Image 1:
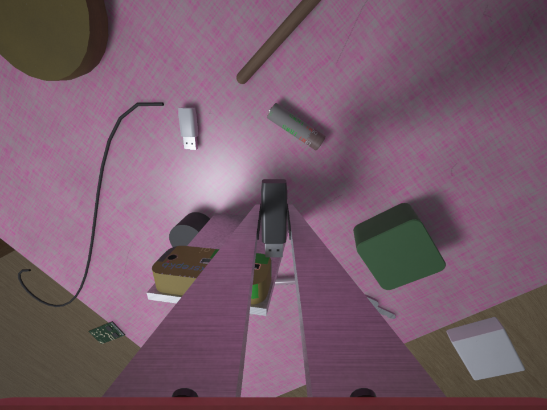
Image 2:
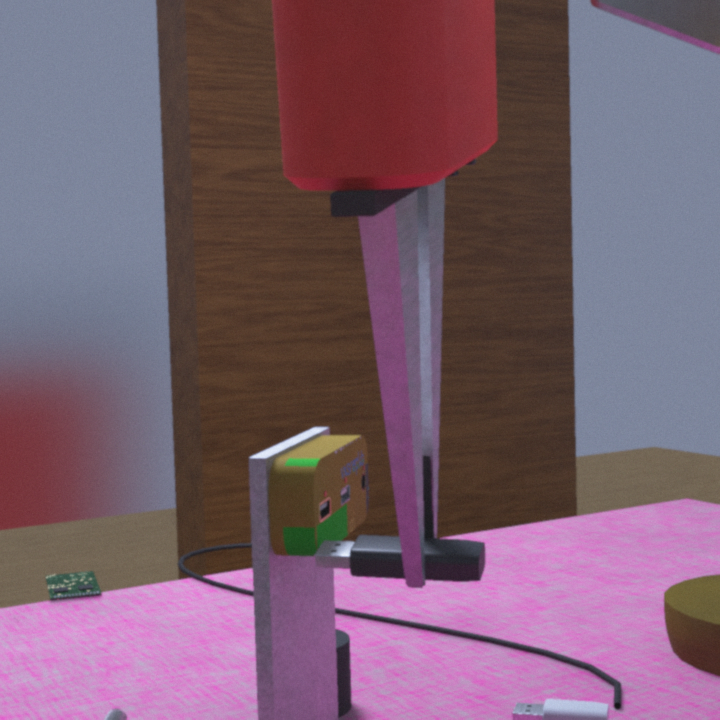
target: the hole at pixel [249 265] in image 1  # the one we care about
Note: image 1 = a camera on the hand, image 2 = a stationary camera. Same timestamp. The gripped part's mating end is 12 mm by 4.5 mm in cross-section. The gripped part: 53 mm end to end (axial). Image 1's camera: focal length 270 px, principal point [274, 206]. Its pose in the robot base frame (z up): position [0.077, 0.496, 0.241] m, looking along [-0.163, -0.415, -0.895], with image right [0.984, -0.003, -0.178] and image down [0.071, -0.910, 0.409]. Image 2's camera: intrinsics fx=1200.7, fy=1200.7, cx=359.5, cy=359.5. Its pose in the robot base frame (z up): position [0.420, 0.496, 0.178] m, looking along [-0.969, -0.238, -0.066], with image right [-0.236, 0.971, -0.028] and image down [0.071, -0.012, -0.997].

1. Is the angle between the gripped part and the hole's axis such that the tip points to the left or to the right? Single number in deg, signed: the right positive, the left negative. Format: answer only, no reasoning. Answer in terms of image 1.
0
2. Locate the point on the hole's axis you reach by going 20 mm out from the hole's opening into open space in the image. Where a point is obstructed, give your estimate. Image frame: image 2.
[383, 510]
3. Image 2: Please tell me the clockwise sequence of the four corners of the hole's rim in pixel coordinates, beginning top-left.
[319, 505], [329, 498], [330, 513], [320, 520]
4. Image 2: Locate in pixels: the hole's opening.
[325, 509]
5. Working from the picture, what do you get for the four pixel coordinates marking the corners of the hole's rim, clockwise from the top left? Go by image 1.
[241, 262], [260, 264], [258, 269], [239, 267]
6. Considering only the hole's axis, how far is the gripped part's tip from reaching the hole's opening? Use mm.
1.5 mm
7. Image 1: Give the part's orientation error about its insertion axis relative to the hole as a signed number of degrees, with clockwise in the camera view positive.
-10°
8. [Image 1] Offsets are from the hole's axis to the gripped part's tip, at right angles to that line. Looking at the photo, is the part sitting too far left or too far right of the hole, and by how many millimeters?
Too far right, 16.3 mm
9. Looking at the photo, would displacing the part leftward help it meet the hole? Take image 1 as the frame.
Yes
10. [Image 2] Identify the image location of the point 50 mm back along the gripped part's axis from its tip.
[472, 561]
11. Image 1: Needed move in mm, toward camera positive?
8.3 mm
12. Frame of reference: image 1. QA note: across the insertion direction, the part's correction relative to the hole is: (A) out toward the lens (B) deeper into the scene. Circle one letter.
A
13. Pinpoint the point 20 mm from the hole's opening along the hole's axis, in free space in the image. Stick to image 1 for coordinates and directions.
[248, 239]
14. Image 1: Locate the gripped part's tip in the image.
[274, 255]
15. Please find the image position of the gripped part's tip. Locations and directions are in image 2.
[319, 553]
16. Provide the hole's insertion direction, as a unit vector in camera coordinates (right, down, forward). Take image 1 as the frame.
[0.00, 0.91, 0.42]
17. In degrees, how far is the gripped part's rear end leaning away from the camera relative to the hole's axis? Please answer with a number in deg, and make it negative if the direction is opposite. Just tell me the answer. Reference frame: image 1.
1
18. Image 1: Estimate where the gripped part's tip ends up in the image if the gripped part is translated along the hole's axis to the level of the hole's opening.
[274, 257]
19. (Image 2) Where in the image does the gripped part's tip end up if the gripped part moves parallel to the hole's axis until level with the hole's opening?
[314, 553]
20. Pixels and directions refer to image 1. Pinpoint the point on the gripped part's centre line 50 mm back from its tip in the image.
[274, 186]
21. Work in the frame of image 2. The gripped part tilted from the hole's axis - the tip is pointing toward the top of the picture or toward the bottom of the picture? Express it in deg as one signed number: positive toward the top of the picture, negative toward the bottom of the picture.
1
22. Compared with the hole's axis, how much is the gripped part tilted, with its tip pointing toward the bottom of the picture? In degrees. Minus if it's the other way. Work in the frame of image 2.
-1
